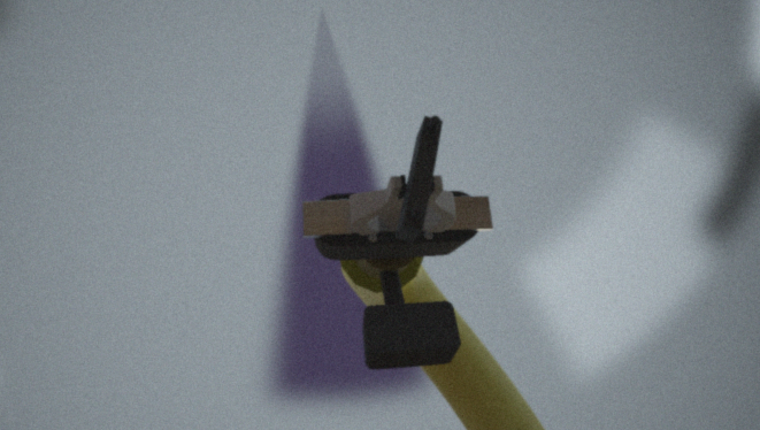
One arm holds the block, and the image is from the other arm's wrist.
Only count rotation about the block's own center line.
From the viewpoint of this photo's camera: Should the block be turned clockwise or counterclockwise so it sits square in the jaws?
Counterclockwise
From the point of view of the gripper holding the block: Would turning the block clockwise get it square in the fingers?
Yes
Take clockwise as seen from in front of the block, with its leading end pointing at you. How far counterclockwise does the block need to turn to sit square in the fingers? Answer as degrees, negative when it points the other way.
17
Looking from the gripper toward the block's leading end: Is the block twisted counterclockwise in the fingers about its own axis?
Yes
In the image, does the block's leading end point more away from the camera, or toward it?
Toward
